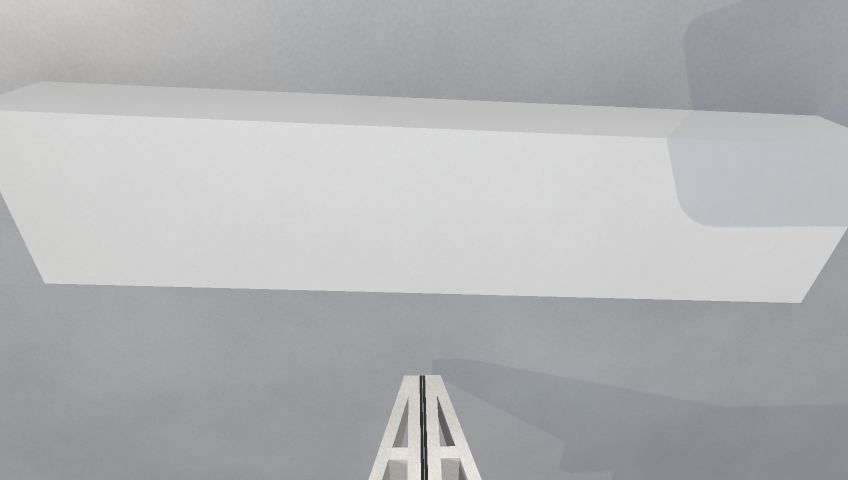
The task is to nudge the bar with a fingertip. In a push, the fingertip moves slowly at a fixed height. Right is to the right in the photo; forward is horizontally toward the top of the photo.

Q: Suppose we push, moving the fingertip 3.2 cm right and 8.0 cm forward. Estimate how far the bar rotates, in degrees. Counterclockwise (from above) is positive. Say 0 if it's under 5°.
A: 27
